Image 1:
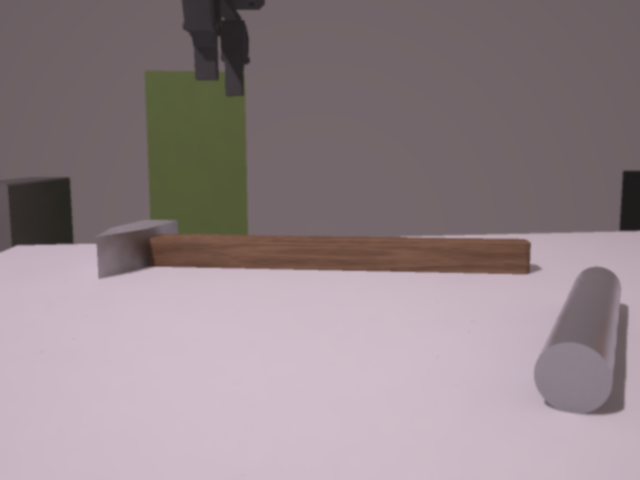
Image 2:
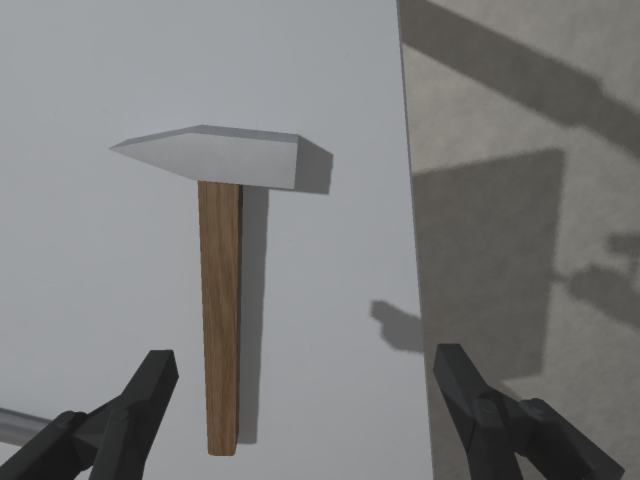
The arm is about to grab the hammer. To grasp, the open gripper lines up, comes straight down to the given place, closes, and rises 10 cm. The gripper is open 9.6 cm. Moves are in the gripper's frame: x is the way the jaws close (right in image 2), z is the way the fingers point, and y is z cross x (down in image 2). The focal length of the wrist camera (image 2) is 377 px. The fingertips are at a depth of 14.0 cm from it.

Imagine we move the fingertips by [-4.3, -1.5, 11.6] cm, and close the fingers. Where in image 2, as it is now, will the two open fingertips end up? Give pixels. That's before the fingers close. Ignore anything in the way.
[159, 209] and [314, 208]

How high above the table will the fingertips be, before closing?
0.5 cm

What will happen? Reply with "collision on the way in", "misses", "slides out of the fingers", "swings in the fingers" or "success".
success

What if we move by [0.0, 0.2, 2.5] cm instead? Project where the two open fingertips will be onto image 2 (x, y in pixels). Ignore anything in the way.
[194, 324] and [416, 320]

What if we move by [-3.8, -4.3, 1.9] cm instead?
[63, 236] and [332, 233]

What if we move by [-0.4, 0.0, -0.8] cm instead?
[156, 380] and [429, 374]

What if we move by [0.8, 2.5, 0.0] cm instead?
[208, 411] and [446, 405]

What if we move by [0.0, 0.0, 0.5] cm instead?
[180, 354] and [430, 348]

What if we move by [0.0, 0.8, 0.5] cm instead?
[183, 368] and [428, 362]

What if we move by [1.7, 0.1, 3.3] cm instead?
[238, 310] and [450, 306]

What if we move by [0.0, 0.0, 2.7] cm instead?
[195, 318] and [415, 313]
